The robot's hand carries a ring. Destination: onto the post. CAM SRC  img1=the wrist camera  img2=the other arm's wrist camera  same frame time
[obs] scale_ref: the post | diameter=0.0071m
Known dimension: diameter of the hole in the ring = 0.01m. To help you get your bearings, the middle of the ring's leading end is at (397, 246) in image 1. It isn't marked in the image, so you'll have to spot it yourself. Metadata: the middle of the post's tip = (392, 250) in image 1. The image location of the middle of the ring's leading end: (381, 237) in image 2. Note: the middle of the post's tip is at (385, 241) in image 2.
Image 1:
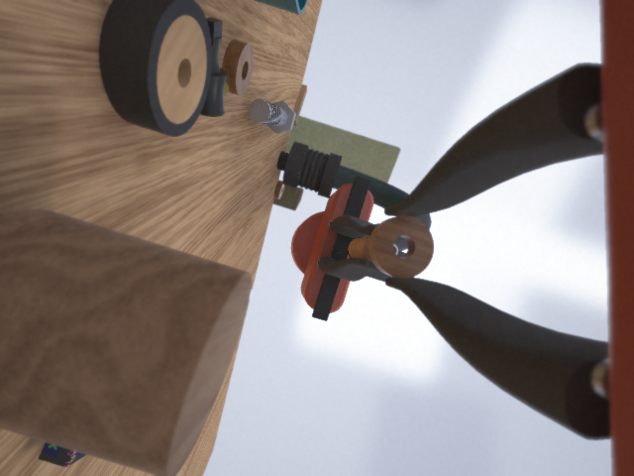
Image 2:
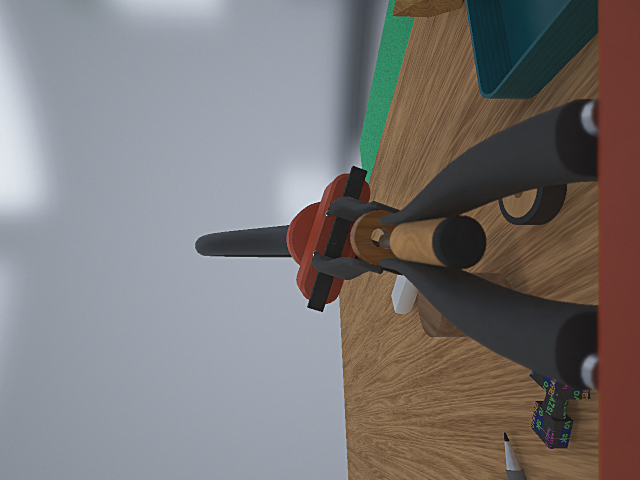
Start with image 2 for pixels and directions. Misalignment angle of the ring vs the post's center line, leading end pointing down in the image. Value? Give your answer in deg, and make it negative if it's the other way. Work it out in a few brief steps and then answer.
Leading end at (381, 237)
10 mm back along its center line: (374, 237)
If it were straight, that would be at (374, 237)
The difference has a component of 0.0 px down in the image
At about 1.9 px/mm, that's 0.0 / 1.9 = 0.0 mm
Its back end leans asin(0.0 / 10) = 0° that way
Final answer: 0
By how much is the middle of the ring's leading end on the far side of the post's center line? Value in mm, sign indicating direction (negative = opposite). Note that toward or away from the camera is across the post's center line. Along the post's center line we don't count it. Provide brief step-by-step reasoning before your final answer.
Leading end at (381, 237), post at (385, 241)
Gap along the axis ≈ 6.4 mm
Pushed straight on, it lands at (385, 237)
Its miss has a component of 0.7 px away from the camera
Scale that way ≈ 2.01 px/mm
Offset = 0.7 / 2.01 = 0.3 mm
Final answer: 0.3
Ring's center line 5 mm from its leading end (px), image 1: (401, 246)
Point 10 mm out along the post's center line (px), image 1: (400, 250)
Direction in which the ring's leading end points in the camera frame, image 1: [-0.13, 0.02, 0.99]
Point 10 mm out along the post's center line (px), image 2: (378, 241)
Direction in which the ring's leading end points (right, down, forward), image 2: [0.15, 0.00, -0.99]
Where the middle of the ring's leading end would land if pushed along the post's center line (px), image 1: (392, 246)
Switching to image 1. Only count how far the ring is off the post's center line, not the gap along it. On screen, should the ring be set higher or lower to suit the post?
lower
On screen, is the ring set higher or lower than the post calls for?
higher
